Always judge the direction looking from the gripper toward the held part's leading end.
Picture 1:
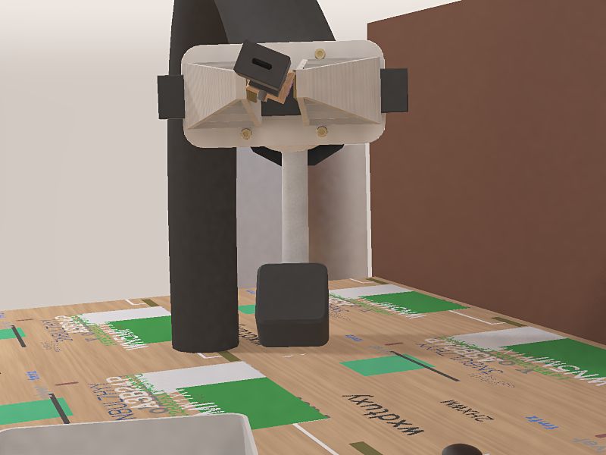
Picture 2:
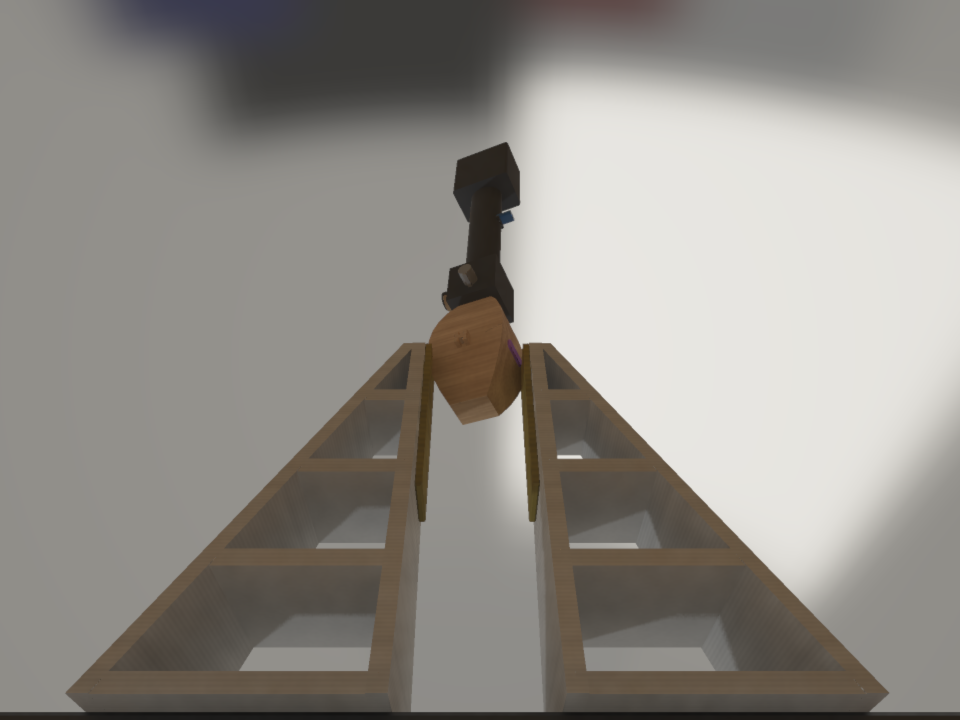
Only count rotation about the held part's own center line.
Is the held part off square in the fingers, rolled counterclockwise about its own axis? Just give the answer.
Yes

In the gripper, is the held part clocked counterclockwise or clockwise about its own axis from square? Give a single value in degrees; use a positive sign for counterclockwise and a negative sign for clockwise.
+23
